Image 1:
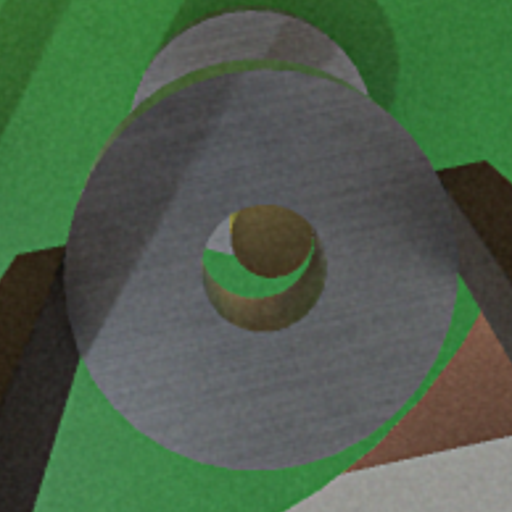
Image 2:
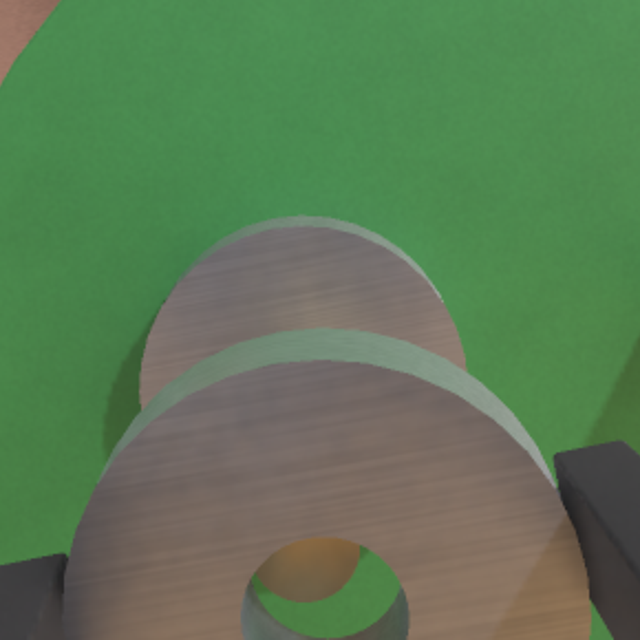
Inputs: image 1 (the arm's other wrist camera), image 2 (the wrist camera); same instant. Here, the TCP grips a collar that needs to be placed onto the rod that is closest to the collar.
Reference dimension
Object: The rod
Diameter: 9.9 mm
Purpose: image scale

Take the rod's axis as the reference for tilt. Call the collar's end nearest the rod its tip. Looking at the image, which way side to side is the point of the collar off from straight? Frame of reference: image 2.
Right

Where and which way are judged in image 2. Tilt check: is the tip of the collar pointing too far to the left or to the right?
right

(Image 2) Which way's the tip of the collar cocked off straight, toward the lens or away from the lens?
Toward

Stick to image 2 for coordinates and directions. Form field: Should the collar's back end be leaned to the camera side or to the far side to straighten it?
The back end should be leaned 2.1° to the camera side.

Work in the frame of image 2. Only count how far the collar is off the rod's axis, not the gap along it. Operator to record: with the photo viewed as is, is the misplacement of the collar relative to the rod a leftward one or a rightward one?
Rightward

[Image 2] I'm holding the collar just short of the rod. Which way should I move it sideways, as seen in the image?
Left.
